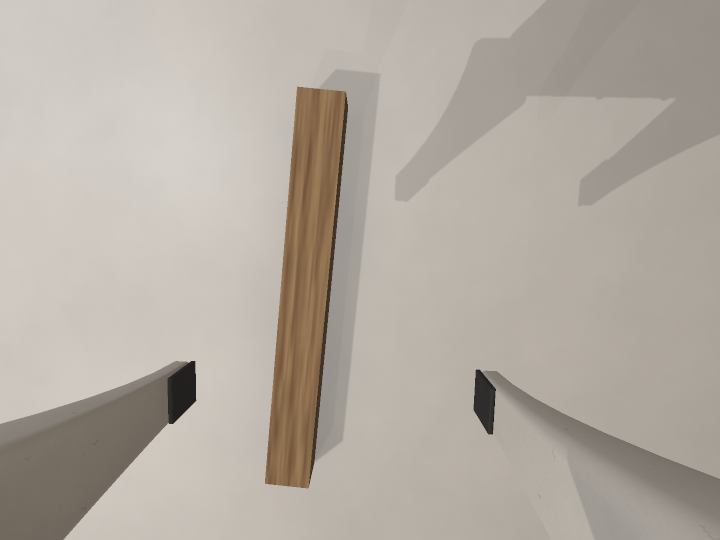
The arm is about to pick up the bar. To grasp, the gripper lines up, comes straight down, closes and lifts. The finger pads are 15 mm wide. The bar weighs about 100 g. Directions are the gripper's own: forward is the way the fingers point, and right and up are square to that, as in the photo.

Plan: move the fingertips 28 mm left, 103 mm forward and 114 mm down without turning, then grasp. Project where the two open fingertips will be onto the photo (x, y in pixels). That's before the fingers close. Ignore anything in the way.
(227, 483) and (377, 489)

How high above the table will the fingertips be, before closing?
10 mm

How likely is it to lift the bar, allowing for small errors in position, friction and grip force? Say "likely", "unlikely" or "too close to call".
unlikely

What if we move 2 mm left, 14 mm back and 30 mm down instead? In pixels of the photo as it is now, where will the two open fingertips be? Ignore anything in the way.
(173, 484) and (475, 495)

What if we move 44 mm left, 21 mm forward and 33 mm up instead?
(110, 280) and (355, 287)
